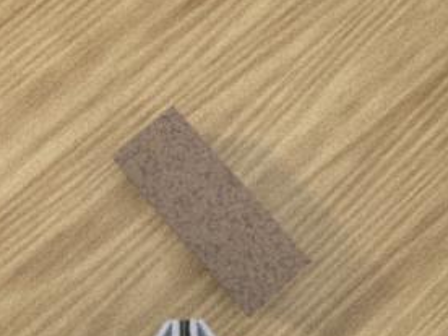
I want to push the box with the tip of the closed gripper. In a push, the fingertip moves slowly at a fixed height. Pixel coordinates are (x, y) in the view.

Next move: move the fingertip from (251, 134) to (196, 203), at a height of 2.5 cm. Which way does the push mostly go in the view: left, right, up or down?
down

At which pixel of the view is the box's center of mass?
(207, 211)

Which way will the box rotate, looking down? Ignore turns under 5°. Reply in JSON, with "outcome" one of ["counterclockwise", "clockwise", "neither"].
{"outcome": "counterclockwise"}
